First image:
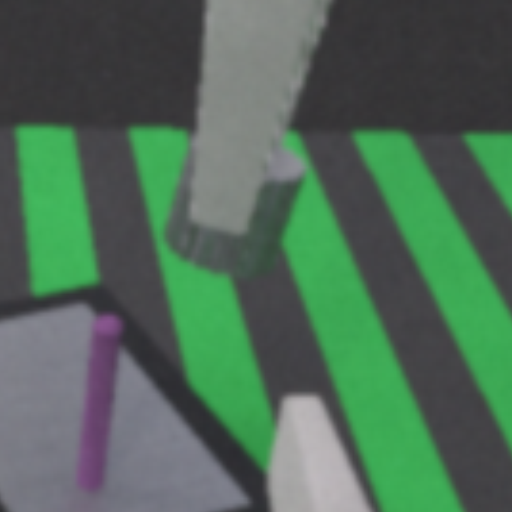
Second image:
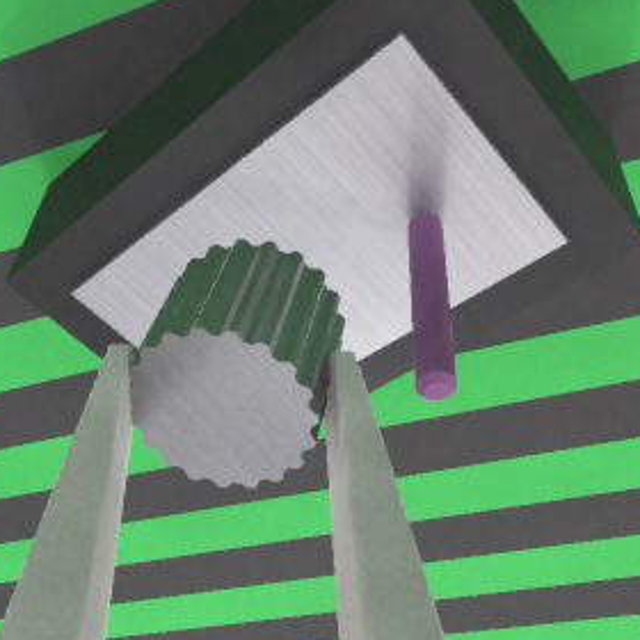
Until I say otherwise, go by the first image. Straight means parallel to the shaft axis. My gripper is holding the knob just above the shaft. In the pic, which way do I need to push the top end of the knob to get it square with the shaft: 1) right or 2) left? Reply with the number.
2
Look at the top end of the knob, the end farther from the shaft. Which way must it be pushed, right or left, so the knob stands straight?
Left
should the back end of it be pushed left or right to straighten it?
left
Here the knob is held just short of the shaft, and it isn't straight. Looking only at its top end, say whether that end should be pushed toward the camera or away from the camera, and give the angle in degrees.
Toward the camera, 6°
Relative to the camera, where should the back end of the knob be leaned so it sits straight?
Toward the camera
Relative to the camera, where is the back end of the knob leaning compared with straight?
Away from the camera
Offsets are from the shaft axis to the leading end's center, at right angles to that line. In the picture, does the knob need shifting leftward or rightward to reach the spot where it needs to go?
It needs shifting leftward.
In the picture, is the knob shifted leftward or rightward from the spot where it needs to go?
It's shifted rightward.
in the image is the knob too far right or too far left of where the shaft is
too far right
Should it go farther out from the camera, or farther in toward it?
Farther in toward the camera, 25.8 mm.
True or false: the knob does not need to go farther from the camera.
True
